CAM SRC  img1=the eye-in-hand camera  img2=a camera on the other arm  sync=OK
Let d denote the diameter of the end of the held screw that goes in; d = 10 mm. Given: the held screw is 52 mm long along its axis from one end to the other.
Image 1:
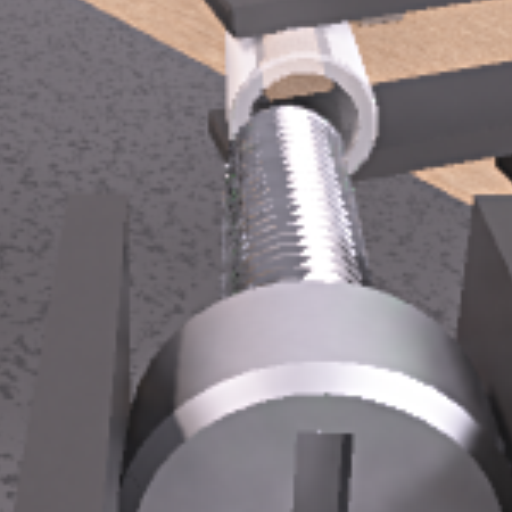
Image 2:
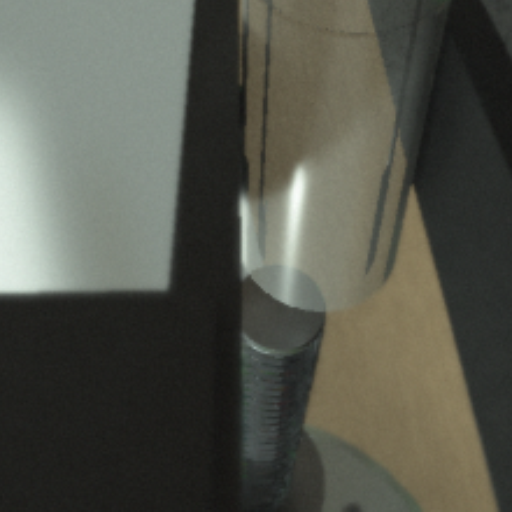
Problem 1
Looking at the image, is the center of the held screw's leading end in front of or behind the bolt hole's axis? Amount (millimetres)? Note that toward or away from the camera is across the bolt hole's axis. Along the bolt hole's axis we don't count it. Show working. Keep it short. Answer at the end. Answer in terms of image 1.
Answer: Image 1: tip at (285, 160), bolt hole at (303, 126)
Image 2: tip at (278, 306), bolt hole at (316, 240)
Let g be the gap along the axis, d the offset away from image 1's camera, and s the offset to the right in image 1
s ≈ -2.0 mm
In image 1 it looks 2.5 mm out along the axis: 0.36 g + 0.93 d + 0.02 s = 2.5
In image 2 it looks 6.8 mm out along the axis: 0.57 g - 0.07 d + 0.82 s = 6.8
Solving: g = 14.5 mm, d = -2.9 mm
So: 2.9 mm in front
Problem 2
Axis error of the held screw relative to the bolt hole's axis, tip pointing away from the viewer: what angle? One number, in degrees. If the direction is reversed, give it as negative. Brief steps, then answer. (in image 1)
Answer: If it were straight, the held screw would be seen about 23° from end-on
It's seen about 20° from end-on
Its tail end leans 23 - 20 = 3° toward the viewer, so its tip points away from the viewer
So: +3
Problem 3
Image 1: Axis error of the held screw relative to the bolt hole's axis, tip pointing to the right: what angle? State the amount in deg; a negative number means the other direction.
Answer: +1
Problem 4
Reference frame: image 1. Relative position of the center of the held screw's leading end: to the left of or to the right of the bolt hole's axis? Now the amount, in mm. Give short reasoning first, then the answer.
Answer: Tip at (285, 160), bolt hole at (303, 126)
Gap along the axis ≈ 14.4 mm
Pushed straight in, it lands at (277, 101)
Its miss has a component of 21.8 px to the left
Scale that way ≈ 10.8 px/mm
Offset = 21.8 / 10.8 = 2.0 mm
So: 2.0 mm left
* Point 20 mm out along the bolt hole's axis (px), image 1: (319, 216)
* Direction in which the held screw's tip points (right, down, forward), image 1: [0.03, -0.40, 0.91]
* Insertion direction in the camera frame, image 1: [0.00, -0.44, 0.90]
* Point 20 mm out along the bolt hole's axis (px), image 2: (303, 356)
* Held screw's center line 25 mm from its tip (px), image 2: (261, 417)
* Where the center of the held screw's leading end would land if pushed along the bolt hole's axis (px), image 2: (285, 218)
